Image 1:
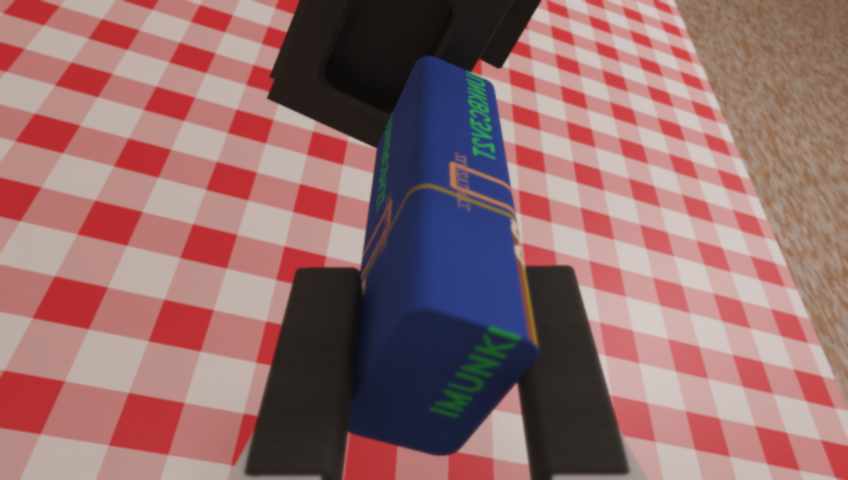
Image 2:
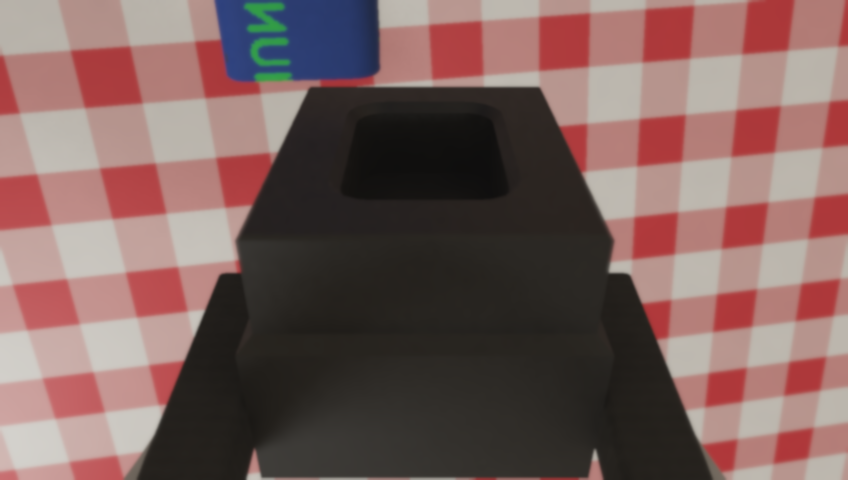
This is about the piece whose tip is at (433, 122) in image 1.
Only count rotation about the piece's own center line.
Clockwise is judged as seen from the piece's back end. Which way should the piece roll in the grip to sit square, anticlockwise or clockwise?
Anticlockwise

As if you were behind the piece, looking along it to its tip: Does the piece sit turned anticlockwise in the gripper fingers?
No

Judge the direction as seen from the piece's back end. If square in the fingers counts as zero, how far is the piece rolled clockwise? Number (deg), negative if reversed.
25

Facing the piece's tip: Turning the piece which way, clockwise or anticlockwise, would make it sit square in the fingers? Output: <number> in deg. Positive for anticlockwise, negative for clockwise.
-25
